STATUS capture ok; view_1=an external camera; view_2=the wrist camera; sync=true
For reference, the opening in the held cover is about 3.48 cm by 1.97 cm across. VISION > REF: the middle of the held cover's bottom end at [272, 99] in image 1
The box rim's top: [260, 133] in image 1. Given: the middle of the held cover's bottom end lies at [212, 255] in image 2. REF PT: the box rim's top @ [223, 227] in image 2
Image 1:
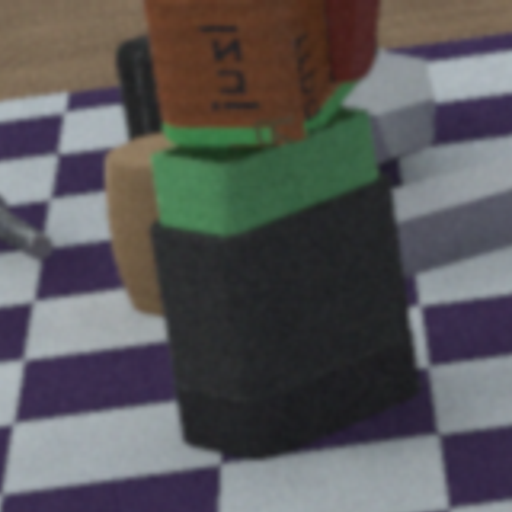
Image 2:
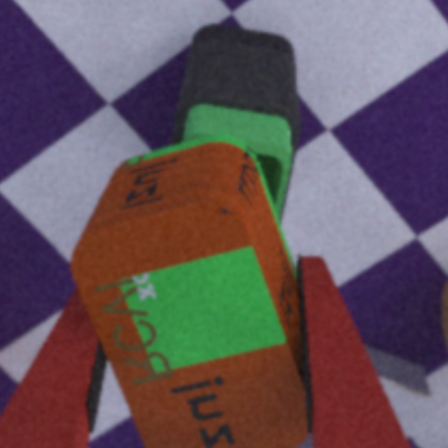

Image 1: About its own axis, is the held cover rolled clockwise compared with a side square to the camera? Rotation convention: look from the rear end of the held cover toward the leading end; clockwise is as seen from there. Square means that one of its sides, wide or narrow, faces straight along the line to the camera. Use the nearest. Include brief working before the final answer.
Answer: Across its leading end, its midline runs from [197, 100] to [347, 98]
Square to the camera, that would run from [193, 110] to [351, 88]
So it's rolled about 21° clockwise
Answer: yes
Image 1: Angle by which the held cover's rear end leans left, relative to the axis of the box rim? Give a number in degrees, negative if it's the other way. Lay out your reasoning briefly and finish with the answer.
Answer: Leading end at [272, 99]
10 mm back along its center line: [263, 37]
If it were straight, that would be at [262, 35]
The difference has a component of 0.1 px right
At about 6.55 px/mm, that's 0.1 / 6.55 = 0.0 mm
Its rear end leans asin(0.0 / 10) = 0° that way
Answer: 0
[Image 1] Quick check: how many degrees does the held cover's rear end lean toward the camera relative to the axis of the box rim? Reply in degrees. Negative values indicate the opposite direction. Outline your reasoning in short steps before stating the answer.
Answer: Leading end at [272, 99]
10 mm back along its center line: [263, 37]
If it were straight, that would be at [262, 35]
The difference has a component of 1.3 px toward the camera
At about 1.5 px/mm, that's 1.3 / 1.5 = 0.9 mm
Its rear end leans asin(0.9 / 10) = 5° that way, so its leading end points away from the camera
Answer: 5
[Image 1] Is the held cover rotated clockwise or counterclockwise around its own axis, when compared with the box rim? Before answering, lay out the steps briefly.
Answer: Across its leading end, its midline runs from [197, 100] to [347, 98]
Matched to the box rim, that would run from [218, 87] to [327, 112]
So it's rolled about 28° counterclockwise
Answer: counterclockwise
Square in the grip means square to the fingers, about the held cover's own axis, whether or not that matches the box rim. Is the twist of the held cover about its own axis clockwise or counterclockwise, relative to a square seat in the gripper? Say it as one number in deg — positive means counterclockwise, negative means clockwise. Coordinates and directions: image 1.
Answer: 18
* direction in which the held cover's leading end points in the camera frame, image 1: [0.11, 0.86, 0.49]
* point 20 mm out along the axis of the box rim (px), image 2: [217, 305]
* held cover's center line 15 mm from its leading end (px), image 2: [200, 311]
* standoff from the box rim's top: 4.8 mm
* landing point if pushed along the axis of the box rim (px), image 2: [213, 238]
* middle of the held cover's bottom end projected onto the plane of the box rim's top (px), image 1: [276, 129]
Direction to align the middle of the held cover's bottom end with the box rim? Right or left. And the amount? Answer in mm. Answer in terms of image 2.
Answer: right, 1.4 mm
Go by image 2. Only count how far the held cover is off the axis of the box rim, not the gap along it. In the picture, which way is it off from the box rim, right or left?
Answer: left
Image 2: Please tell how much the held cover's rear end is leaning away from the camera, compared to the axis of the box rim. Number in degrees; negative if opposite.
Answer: -4
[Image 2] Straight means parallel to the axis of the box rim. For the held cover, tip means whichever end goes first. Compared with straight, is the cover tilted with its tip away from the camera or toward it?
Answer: It's tilted with its tip away from the camera.
